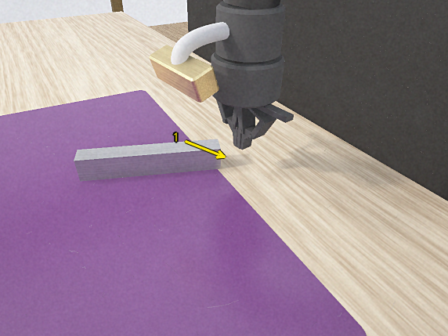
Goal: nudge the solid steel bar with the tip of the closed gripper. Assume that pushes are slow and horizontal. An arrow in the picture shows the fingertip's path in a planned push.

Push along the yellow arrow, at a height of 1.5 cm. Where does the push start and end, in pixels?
From (186, 141) to (224, 156)

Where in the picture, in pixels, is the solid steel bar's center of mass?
(150, 159)

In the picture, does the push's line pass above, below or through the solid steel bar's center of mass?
Above it

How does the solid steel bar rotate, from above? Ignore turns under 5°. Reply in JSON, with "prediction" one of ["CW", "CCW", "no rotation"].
{"prediction": "CW"}
